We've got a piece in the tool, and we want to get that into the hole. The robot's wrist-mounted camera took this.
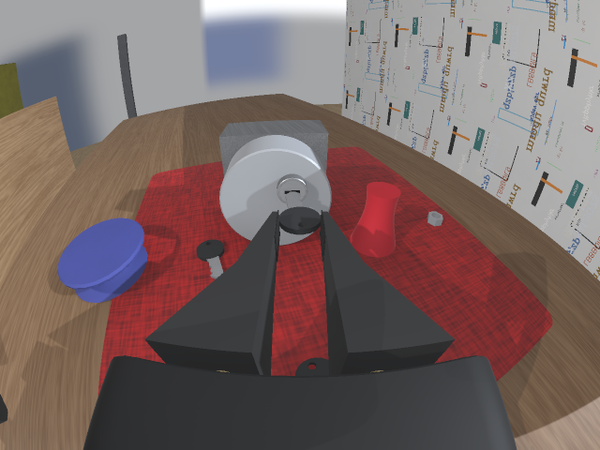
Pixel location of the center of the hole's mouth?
(292, 192)
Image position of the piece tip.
(292, 193)
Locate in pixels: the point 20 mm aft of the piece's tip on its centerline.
(297, 210)
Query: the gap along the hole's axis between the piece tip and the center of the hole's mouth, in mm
1.4
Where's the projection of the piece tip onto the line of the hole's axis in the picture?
(292, 193)
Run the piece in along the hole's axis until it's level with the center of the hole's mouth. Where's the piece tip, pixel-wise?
(292, 192)
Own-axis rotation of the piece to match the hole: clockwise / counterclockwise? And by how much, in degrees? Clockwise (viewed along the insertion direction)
0.4° clockwise
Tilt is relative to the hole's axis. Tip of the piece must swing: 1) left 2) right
2
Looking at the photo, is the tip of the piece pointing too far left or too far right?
It's pointing too far left.
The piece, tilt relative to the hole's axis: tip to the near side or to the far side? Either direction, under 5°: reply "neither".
neither
